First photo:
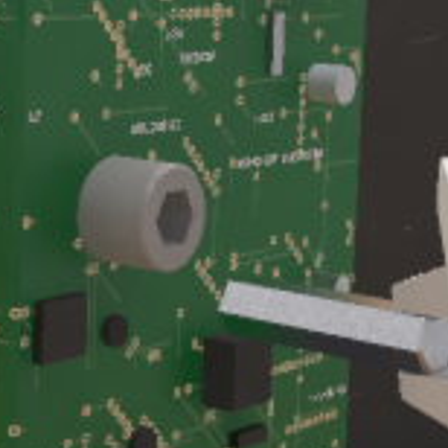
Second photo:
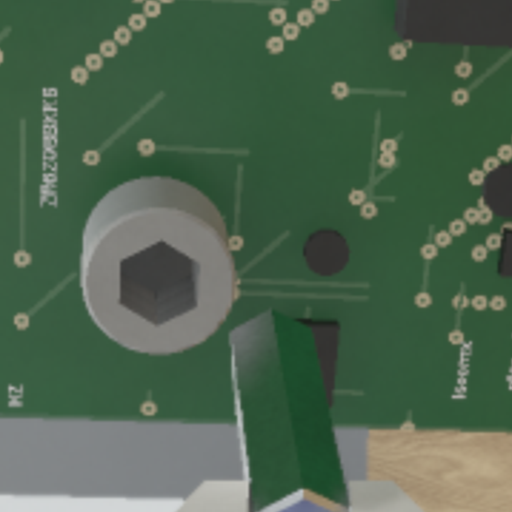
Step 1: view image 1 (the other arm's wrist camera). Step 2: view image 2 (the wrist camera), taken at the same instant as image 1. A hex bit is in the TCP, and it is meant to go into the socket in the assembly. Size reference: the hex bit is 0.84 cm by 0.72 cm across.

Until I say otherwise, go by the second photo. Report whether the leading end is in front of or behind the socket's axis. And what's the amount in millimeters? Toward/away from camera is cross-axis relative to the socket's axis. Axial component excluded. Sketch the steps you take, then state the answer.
The second photo: leading end at [270, 348], socket at [159, 283]
The first photo: leading end at [236, 303], socket at [175, 218]
Let g be the gap along the axis, d the offset away from the second photo's camera, and s the offset to the right in the second photo
s ≈ 9.1 mm
In the second photo it looks 6.6 mm out along the axis: 0.33 g + 0.94 d - 0.08 s = 6.6
In the first photo it looks 9.6 mm out along the axis: 0.81 g - 0.54 d + 0.24 s = 9.6
Solving: g = 11.6 mm, d = 3.7 mm
Answer: Behind, 3.7 mm
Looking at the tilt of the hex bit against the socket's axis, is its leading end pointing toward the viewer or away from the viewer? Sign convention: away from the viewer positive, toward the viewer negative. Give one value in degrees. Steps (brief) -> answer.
If it were straight, the hex bit would be seen about 22° from end-on
It's seen about 27° from end-on
Its rear end leans 27 - 22 = 5° away from the viewer, so its leading end points toward the viewer
Answer: -5
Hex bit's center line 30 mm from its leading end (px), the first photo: [425, 341]
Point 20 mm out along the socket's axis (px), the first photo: [299, 237]
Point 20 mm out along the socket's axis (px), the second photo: [167, 360]
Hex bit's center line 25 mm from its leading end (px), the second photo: [295, 491]
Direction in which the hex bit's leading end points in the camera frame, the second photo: [-0.09, -0.54, 0.84]
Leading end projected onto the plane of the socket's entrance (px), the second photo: [259, 304]
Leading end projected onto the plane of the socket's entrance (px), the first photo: [165, 290]
